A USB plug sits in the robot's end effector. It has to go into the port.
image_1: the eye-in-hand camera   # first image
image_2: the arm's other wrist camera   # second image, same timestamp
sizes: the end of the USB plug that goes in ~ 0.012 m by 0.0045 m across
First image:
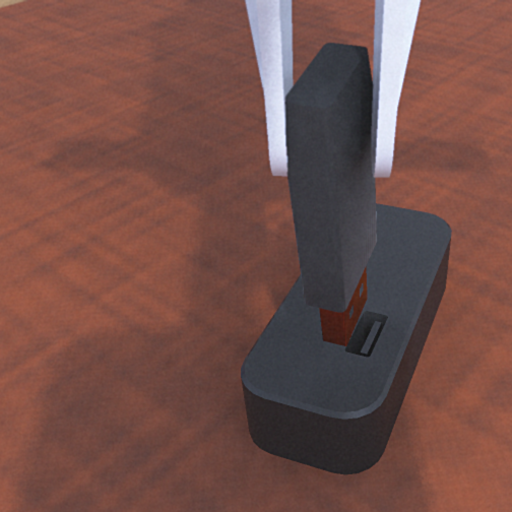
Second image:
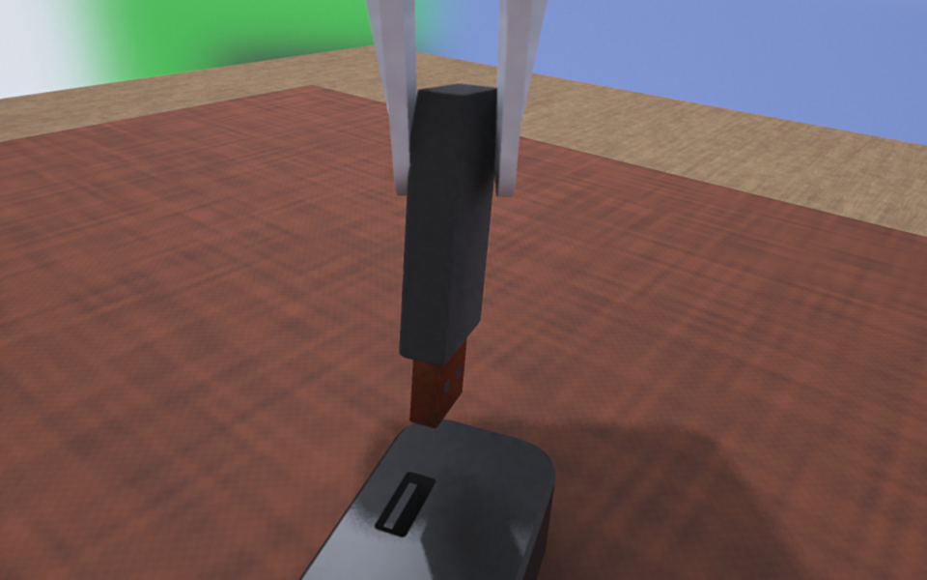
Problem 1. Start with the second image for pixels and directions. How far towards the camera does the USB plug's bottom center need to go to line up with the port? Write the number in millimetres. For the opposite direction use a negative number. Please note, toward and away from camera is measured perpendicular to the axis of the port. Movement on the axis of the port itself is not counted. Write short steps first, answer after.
The second image: bottom at (436, 407), port at (406, 502)
The first image: bottom at (345, 319), port at (366, 333)
Let g be the gap along the axis, d the offset away from the second image's camera, and s the offset to the right in the second image
s ≈ 4.6 mm
In the second image it looks 14.3 mm out along the axis: 0.69 g + 0.72 d - 0.02 s = 14.3
In the first image it looks 2.4 mm out along the axis: 0.73 g - 0.68 d - 0.06 s = 2.4
Solving: g = 11.8 mm, d = 8.7 mm
=> 8.7

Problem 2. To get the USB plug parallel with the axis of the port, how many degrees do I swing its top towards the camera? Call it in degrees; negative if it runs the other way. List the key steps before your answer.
If it were straight, the USB plug would be seen about 51° from end-on
It's seen about 58° from end-on
Its top leans 58 - 51 = 7° away from the camera, so its bottom points towards the camera
=> 7

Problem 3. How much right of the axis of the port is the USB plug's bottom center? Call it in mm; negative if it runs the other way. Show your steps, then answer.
Bottom at (436, 407), port at (406, 502)
Gap along the axis ≈ 11.8 mm
Pushed straight in, it lands at (435, 463)
Its miss has a component of 28.6 px right
Scale that way ≈ 6.23 px/mm
Offset = 28.6 / 6.23 = 4.6 mm
=> 4.6

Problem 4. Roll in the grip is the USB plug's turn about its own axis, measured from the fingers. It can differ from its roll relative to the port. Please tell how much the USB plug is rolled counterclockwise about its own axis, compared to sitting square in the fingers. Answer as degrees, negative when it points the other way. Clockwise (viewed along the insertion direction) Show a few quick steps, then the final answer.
Across its bottom, its midline runs from (423, 403) to (450, 410)
Square in the fingers, that would run from (422, 406) to (451, 408)
So it's rolled about 19° clockwise
=> -19

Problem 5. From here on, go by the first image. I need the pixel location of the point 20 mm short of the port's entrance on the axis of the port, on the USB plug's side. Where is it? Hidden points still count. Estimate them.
(368, 252)

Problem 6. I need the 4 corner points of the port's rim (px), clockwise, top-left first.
(364, 310), (388, 315), (369, 357), (343, 351)

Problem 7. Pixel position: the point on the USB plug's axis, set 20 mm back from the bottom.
(339, 237)

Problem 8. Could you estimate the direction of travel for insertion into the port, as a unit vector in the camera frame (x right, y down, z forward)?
[0.02, 0.79, 0.61]

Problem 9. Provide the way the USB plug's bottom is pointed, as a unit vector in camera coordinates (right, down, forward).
[0.06, 0.71, 0.71]

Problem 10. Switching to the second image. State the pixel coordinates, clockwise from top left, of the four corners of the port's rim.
(407, 470), (437, 479), (404, 538), (372, 528)

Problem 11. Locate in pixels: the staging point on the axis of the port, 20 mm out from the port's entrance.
(406, 399)

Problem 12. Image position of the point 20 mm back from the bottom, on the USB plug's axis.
(445, 289)

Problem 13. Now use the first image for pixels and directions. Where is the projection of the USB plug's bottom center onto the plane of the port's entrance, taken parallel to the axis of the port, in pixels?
(346, 365)

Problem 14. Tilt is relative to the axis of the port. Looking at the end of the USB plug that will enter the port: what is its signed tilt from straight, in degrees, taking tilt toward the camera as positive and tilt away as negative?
-7°

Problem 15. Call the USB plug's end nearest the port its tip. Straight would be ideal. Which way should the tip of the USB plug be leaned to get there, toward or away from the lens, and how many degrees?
Toward the lens, 7°

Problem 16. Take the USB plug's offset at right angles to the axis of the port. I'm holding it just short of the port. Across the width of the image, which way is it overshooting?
To the left.
